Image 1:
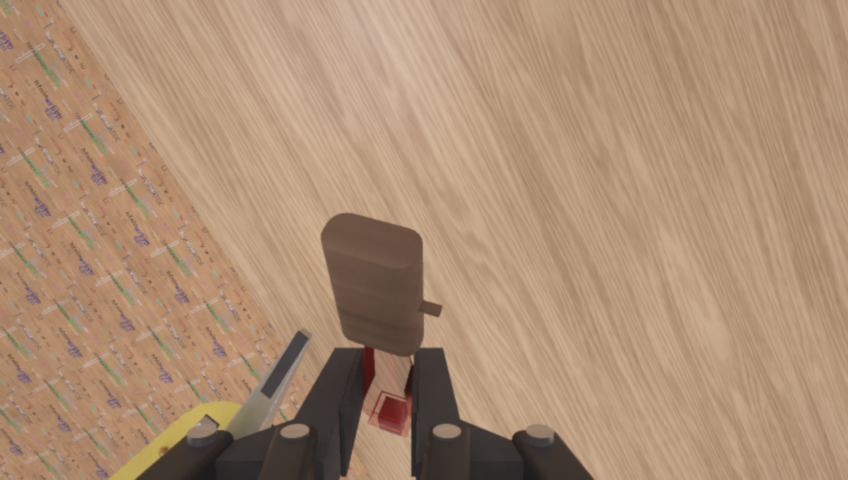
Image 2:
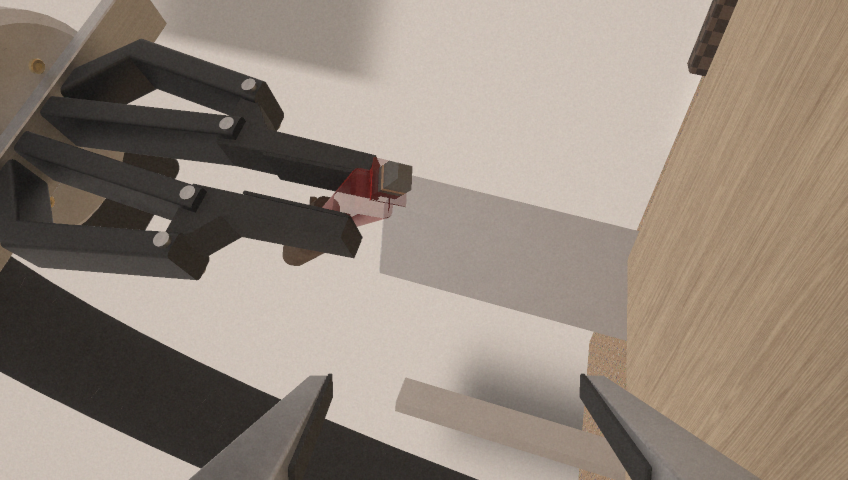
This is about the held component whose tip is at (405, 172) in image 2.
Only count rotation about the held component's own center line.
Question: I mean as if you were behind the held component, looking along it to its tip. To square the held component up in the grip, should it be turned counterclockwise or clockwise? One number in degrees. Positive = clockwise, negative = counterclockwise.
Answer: -19.3

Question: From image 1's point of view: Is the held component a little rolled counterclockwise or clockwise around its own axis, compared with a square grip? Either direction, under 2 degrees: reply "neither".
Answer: clockwise

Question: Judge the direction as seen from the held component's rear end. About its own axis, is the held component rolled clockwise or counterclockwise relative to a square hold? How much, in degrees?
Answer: clockwise, 19.3 degrees
